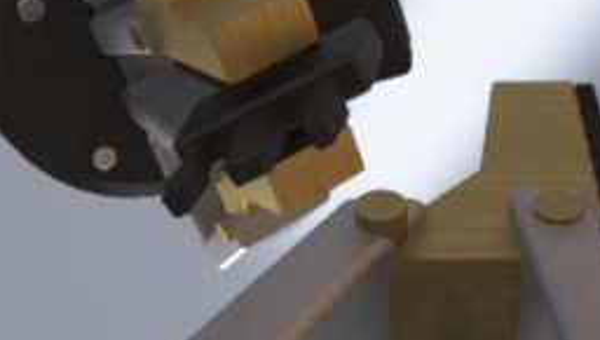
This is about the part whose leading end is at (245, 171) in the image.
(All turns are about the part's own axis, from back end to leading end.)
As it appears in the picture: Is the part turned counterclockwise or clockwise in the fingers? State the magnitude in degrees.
counterclockwise, 14 deg
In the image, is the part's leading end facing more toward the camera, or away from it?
toward
